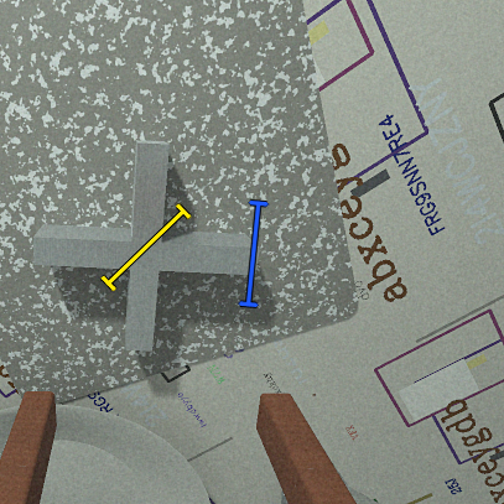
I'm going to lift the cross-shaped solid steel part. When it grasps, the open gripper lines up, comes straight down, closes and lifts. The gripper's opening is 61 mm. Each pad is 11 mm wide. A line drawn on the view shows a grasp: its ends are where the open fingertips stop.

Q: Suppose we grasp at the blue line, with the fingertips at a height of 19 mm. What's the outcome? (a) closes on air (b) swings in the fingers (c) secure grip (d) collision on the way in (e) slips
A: b
